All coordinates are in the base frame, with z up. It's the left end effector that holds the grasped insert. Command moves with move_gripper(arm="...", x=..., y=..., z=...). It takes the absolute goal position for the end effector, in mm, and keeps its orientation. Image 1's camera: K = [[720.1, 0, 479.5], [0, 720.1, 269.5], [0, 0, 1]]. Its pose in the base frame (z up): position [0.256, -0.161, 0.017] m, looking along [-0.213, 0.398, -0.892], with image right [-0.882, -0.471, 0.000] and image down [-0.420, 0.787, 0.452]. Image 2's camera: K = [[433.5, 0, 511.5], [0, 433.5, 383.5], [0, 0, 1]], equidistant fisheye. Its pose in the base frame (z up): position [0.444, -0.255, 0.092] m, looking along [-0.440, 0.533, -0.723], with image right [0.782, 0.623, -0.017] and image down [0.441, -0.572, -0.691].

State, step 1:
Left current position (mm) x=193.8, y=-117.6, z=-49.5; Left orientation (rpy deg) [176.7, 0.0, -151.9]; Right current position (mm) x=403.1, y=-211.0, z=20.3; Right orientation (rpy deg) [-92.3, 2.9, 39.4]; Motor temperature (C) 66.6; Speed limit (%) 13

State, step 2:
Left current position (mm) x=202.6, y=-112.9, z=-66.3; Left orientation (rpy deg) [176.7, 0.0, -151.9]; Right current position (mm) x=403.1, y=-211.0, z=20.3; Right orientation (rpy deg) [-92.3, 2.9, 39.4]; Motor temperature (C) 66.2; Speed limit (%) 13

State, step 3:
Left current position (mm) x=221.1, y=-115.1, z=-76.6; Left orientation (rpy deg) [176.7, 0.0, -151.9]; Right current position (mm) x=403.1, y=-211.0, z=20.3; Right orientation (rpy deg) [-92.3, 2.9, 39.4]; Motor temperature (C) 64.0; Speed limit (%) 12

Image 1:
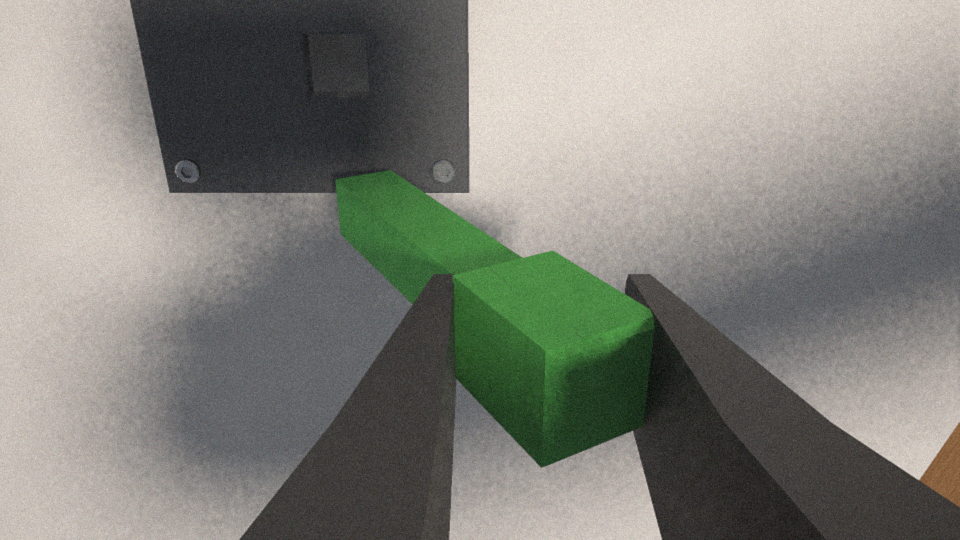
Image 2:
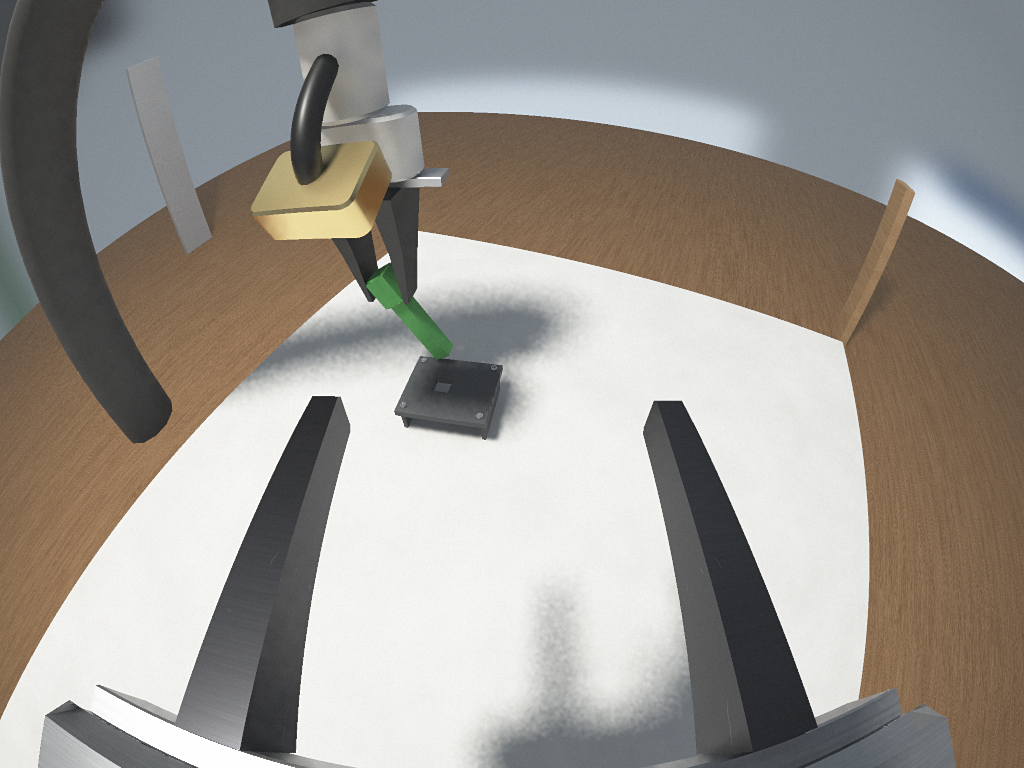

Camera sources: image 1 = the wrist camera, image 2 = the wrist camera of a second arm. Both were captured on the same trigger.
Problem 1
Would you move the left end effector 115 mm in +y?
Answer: move_gripper(arm="left", x=221.1, y=-0.1, z=-76.6)

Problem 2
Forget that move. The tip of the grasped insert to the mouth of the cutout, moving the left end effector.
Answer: move_gripper(arm="left", x=237.7, y=-136.5, z=-83.1)
